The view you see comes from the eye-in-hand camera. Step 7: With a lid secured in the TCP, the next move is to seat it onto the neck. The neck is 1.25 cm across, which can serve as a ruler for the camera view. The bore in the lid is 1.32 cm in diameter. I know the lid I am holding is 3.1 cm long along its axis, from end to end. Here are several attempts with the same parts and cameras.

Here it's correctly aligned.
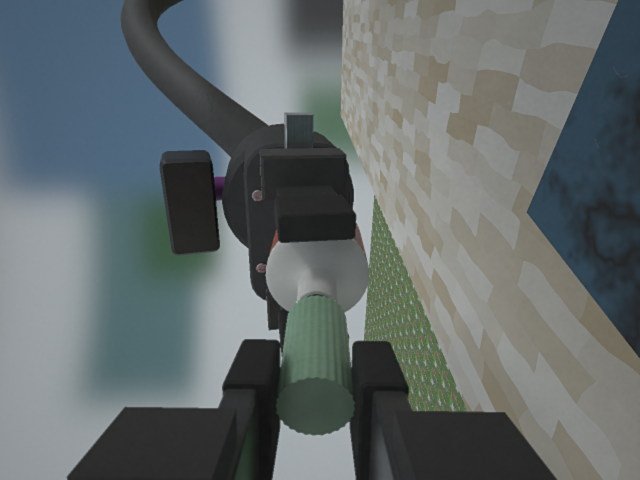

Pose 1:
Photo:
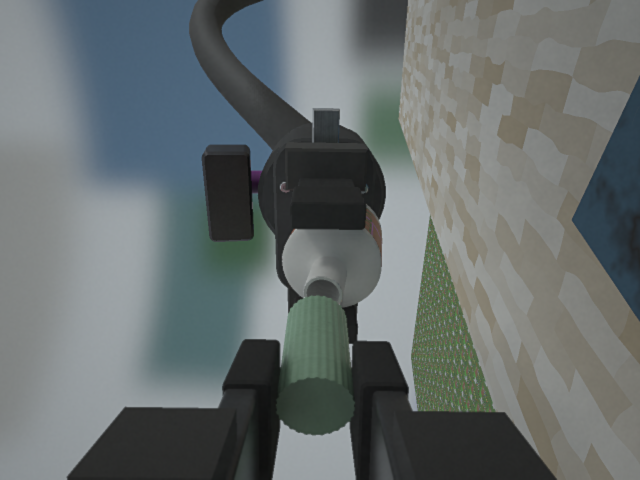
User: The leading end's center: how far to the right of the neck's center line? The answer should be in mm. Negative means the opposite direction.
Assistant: 0.4

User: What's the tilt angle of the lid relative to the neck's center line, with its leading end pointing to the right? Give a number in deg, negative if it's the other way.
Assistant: -9

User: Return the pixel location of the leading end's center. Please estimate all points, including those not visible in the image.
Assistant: (316, 320)

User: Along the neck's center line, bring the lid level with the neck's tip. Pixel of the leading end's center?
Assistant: (322, 298)

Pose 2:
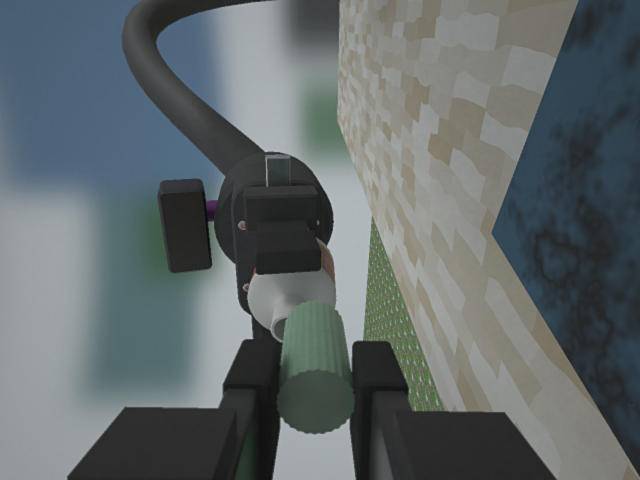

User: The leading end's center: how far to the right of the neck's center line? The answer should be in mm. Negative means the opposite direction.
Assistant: 8.2

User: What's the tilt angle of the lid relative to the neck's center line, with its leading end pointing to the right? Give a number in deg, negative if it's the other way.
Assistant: -1

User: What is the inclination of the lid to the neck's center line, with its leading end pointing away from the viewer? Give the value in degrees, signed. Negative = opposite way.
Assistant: 6

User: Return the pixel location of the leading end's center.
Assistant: (314, 326)

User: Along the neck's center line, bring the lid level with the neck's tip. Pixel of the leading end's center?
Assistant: (315, 288)

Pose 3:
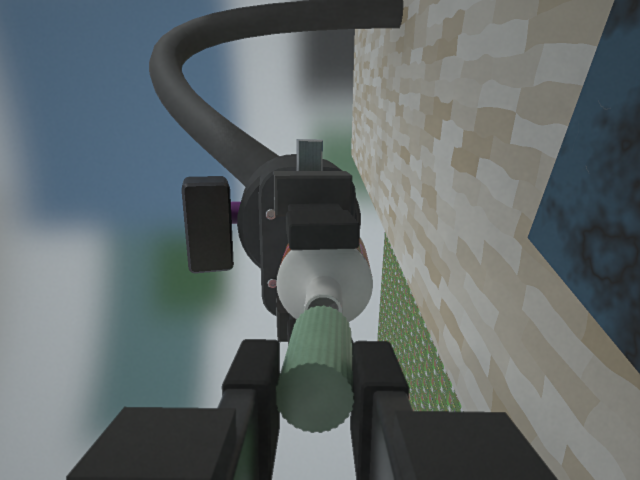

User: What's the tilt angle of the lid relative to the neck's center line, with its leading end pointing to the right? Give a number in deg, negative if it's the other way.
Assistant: 2

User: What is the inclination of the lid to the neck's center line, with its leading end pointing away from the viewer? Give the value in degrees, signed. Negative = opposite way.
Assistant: 6

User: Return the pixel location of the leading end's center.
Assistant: (322, 332)

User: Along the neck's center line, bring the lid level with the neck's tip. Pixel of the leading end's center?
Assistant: (323, 310)

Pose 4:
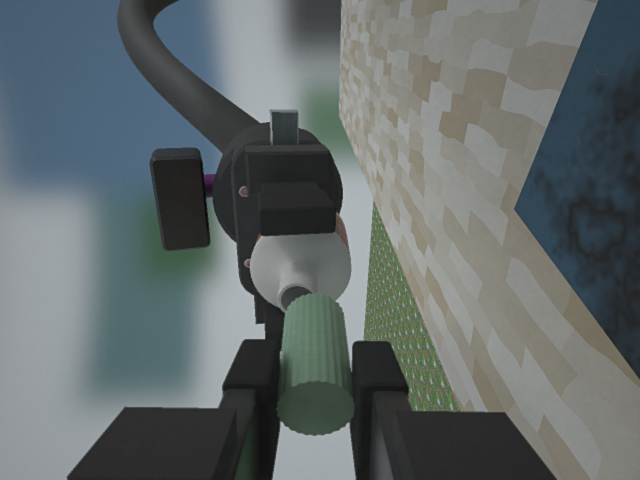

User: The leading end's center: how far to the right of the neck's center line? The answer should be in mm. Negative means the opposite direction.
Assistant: 5.2

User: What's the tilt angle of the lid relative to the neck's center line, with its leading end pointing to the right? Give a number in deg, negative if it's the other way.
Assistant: -2

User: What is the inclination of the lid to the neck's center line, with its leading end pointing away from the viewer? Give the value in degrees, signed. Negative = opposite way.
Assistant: -3

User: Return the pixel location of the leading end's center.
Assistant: (314, 317)

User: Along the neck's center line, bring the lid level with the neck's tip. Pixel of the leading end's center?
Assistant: (315, 299)

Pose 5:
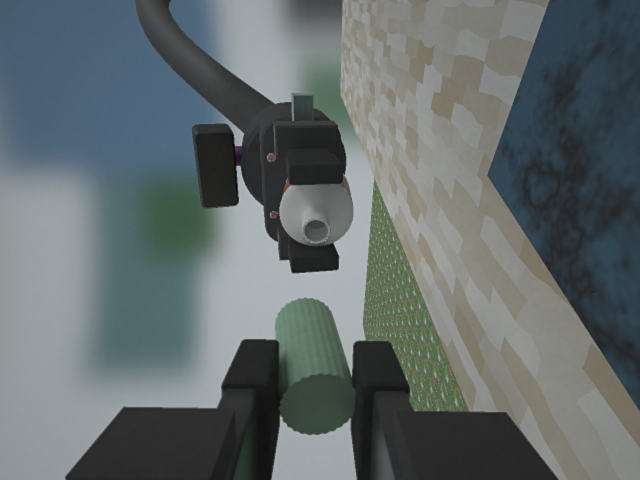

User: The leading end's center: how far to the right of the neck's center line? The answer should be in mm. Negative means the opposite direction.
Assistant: -2.6

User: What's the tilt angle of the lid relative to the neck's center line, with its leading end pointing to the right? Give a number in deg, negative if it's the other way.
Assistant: -8

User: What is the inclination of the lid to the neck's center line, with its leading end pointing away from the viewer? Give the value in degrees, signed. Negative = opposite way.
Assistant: 6

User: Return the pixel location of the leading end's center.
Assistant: (304, 323)

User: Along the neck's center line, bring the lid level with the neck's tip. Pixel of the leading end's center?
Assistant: (310, 228)

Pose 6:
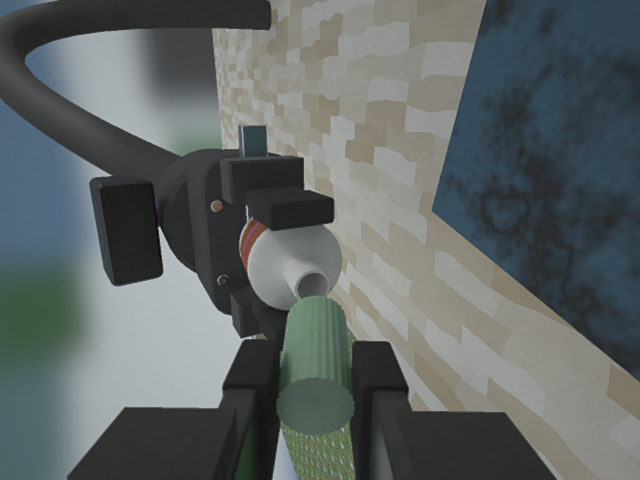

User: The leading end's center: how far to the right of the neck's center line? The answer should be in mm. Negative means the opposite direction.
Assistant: -3.8

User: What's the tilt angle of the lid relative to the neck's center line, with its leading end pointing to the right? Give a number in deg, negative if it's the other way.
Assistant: 18

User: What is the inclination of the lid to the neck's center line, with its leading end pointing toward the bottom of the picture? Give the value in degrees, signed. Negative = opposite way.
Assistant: -7

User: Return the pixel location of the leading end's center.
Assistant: (316, 320)

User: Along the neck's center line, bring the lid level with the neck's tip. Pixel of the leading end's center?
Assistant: (301, 296)
